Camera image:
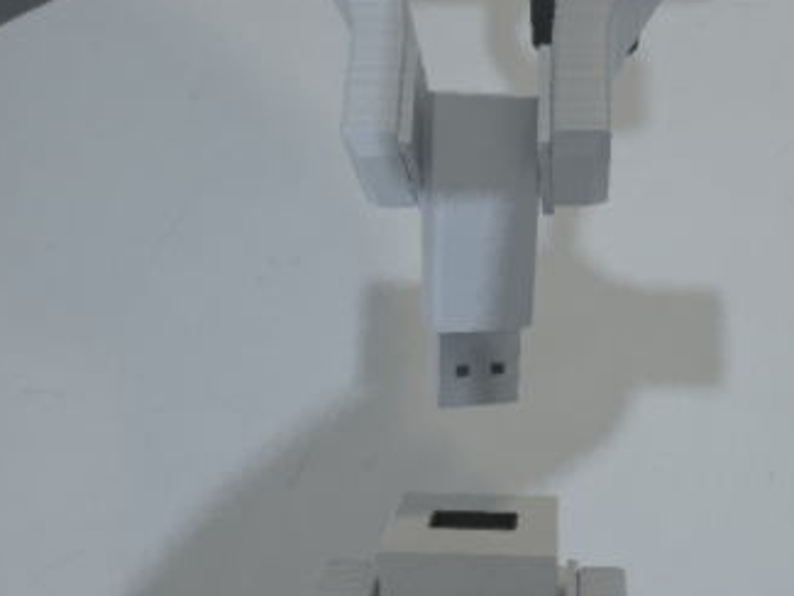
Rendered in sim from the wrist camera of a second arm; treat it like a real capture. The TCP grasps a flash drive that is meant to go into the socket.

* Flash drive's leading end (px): x=474, y=400
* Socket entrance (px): x=473, y=520
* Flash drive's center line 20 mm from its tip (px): x=478, y=267
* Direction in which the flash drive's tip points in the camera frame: [-0.06, 0.93, 0.37]
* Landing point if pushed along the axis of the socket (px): x=476, y=507

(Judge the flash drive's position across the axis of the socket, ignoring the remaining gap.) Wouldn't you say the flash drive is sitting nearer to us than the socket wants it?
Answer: No

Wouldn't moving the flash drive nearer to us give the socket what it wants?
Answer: Yes

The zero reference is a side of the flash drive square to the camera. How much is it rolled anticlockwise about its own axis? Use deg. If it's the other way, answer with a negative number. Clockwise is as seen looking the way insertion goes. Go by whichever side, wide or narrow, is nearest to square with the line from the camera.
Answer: 16

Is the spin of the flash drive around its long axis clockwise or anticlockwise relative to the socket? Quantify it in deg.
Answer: 22° anticlockwise

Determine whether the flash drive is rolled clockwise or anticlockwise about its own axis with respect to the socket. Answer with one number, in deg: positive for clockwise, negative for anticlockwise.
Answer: -22

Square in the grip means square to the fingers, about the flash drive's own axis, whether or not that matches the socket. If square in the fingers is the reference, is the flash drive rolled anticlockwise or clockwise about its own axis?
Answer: Anticlockwise

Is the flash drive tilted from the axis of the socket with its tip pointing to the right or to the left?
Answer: Left

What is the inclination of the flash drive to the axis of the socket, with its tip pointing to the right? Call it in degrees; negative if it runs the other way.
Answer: -2
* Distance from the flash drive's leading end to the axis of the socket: 4.2 mm
